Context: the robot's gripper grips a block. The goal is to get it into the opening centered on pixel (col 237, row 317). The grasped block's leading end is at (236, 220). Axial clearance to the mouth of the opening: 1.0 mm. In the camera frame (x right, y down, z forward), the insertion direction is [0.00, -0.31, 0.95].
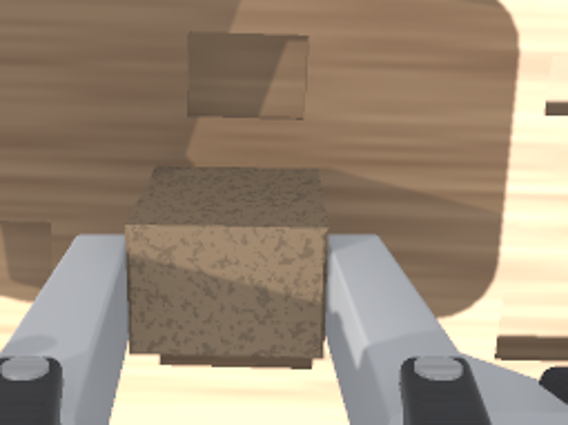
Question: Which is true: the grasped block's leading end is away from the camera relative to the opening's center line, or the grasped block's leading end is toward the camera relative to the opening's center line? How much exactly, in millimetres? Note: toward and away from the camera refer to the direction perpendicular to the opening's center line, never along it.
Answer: Toward, 20 mm

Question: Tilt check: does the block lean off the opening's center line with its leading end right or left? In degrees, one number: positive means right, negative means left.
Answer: 3

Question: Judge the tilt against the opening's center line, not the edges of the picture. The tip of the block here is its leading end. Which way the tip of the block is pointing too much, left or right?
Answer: It points too much to the right.

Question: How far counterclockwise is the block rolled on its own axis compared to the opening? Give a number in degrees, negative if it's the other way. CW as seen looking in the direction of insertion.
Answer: 2

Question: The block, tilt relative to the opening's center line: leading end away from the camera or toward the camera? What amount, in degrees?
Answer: 0°
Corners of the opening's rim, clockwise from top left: (160, 262), (319, 267), (312, 369), (159, 365)
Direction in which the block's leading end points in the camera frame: [0.06, -0.32, 0.95]
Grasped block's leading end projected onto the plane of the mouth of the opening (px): (236, 218)
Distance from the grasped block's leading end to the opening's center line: 20 mm
